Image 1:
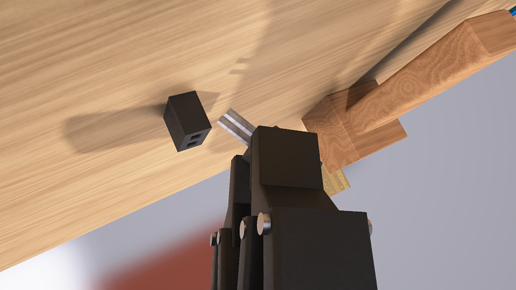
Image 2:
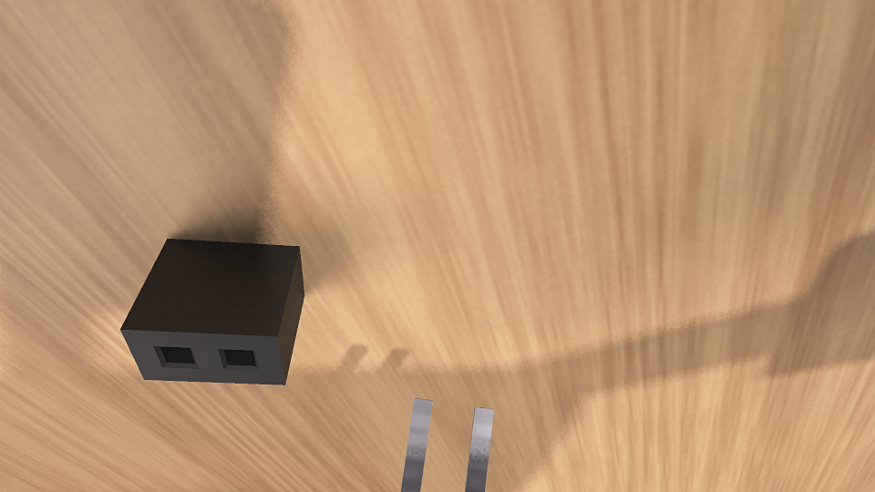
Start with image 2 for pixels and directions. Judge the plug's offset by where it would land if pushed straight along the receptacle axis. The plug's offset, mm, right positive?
32 mm

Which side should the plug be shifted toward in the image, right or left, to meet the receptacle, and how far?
Left, 32 mm

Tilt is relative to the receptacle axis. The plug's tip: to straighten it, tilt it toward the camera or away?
Away, by 35°.

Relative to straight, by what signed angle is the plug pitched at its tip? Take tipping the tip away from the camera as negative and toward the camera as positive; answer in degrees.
+35°

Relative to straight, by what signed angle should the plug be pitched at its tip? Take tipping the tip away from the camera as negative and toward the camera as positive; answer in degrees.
-35°
